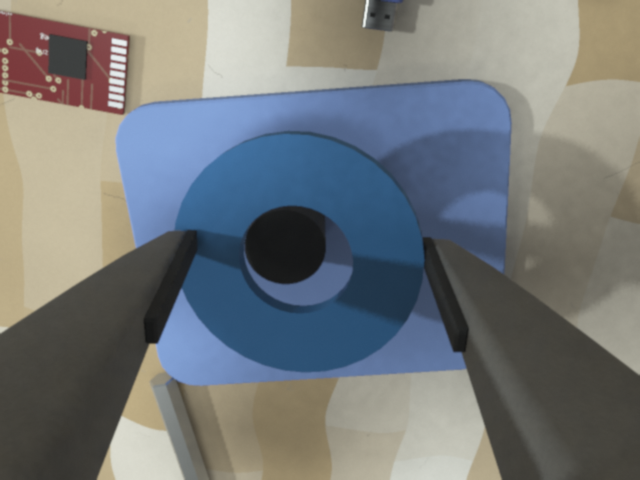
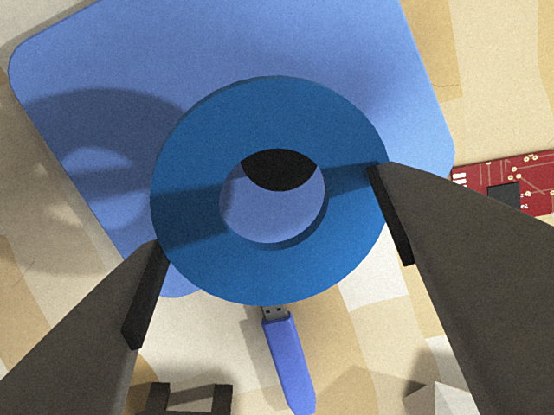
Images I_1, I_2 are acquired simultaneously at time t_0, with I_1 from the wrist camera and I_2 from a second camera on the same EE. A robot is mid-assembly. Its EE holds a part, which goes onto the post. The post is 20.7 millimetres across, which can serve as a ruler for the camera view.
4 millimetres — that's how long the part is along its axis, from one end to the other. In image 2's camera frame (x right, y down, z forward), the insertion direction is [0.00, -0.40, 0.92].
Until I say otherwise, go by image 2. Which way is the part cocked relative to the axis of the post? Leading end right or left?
Left
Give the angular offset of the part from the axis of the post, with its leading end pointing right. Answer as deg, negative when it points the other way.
-9
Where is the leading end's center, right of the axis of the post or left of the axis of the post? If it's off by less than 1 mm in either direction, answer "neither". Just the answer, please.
Left
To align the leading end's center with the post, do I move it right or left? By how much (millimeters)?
Right, 1.9 mm
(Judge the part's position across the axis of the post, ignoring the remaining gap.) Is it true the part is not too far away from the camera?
No
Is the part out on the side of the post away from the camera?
Yes
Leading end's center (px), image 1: [298, 254]
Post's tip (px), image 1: [285, 248]
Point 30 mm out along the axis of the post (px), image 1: [278, 306]
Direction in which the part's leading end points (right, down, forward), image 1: [0.15, -0.33, 0.93]
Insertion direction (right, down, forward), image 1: [0.00, -0.40, 0.92]
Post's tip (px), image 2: [279, 154]
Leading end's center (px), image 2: [271, 194]
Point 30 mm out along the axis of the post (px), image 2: [280, 198]
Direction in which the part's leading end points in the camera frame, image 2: [-0.17, -0.40, 0.90]
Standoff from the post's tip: 13.6 mm
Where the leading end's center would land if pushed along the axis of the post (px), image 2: [272, 175]
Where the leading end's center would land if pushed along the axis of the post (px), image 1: [300, 231]
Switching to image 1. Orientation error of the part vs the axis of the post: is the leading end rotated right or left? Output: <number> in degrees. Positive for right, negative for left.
9
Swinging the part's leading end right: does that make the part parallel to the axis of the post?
No
